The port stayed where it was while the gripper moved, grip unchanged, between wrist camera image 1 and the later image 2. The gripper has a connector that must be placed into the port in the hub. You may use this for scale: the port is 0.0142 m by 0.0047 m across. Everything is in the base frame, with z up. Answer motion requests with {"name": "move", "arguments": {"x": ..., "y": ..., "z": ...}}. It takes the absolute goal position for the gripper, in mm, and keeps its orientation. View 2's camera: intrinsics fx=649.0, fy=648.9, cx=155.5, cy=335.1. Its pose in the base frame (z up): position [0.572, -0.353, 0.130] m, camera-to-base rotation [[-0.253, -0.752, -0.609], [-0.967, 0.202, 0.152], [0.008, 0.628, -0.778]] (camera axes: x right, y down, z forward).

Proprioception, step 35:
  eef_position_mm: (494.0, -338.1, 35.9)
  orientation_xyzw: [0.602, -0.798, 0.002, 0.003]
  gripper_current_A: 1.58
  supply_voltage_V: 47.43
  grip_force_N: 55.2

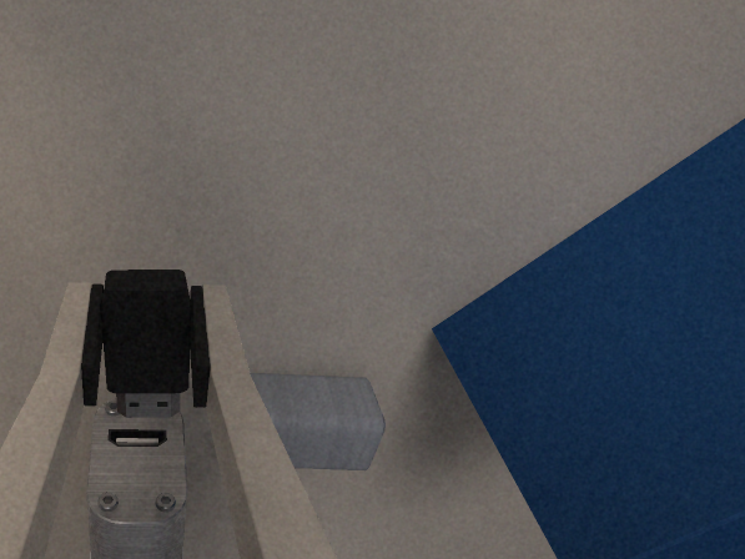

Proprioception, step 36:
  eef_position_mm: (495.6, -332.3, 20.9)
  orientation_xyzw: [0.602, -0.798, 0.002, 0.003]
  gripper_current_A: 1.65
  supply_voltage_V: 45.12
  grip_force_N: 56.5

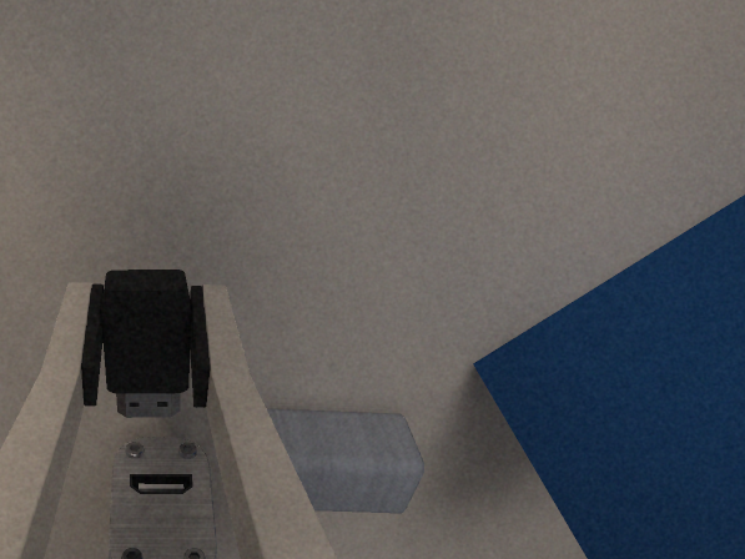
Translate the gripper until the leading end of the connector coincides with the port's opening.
{"name": "move", "arguments": {"x": 471.4, "y": -329.0, "z": 22.1}}
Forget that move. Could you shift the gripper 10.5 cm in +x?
{"name": "move", "arguments": {"x": 600.6, "y": -332.3, "z": 20.9}}
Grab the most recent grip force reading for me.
56.5 N
